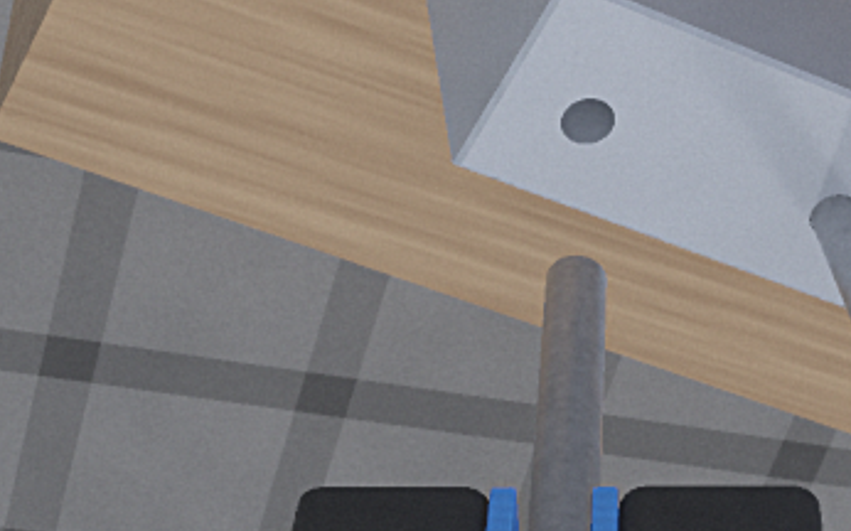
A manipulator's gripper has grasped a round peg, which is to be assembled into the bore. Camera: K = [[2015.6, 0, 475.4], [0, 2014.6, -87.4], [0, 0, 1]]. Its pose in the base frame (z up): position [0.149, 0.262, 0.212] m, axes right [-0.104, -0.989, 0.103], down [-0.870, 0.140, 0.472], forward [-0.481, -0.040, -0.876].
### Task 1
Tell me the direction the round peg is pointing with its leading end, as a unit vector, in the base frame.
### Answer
[-0.05, -0.17, -0.98]
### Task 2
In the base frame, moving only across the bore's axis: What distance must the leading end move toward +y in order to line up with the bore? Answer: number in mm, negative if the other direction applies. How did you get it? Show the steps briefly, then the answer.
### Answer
Move to the right ≈ 4.1 mm, along [0.12, -0.99, 0.00]
Move further from the camera ≈ 4.6 mm, along [-0.99, -0.12, 0.00]
y: 4.1 × -0.99 + 4.6 × -0.12 = -4.6 mm
So: -4.6
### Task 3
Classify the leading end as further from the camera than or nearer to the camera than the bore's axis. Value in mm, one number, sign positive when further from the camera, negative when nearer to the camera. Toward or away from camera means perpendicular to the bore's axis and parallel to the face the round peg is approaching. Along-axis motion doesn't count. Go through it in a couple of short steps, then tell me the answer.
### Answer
Leading end at (576, 276), bore at (588, 121)
Gap along the axis ≈ 26.2 mm
Pushed straight in, it lands at (533, 91)
Its miss has a component of 42.5 px nearer to the camera
Scale that way ≈ 9.19 px/mm
Offset = 42.5 / 9.19 = 4.6 mm
So: -4.6
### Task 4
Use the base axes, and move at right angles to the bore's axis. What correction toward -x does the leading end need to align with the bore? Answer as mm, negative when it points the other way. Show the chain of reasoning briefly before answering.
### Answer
Move to the right ≈ 4.1 mm, along [0.12, -0.99, 0.00]
Move further from the camera ≈ 4.6 mm, along [-0.99, -0.12, 0.00]
x: 4.1 × 0.12 + 4.6 × -0.99 = -4.1 mm
So: 4.1
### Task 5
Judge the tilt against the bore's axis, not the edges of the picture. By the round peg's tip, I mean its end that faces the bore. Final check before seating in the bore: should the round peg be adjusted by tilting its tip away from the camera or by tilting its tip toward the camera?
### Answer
It should be adjusted by tilting its tip 4° toward the camera.
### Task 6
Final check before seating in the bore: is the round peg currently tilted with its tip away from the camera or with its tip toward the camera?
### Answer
It is tilted with its tip 4° away from the camera.
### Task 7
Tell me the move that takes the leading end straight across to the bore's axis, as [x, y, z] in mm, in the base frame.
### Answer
[-4.1, -4.6, 0.0]
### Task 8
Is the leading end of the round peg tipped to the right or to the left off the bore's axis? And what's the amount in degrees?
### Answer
Right, 10 deg
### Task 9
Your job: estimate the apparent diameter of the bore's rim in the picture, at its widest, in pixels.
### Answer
55 px
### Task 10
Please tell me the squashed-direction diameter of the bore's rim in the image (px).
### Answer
45 px
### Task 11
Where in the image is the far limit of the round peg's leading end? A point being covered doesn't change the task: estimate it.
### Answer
(581, 294)
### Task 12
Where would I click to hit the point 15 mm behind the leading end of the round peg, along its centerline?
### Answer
(570, 403)
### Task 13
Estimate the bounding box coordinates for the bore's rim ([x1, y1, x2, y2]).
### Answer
[560, 98, 615, 144]
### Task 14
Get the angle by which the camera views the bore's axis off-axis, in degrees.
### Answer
35 deg
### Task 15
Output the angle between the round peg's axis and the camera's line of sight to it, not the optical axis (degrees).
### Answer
37 deg
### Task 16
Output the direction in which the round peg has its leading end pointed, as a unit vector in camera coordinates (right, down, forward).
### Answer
[0.08, -0.44, 0.89]
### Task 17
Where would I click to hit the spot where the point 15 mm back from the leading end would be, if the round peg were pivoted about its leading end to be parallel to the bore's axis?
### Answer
(607, 408)
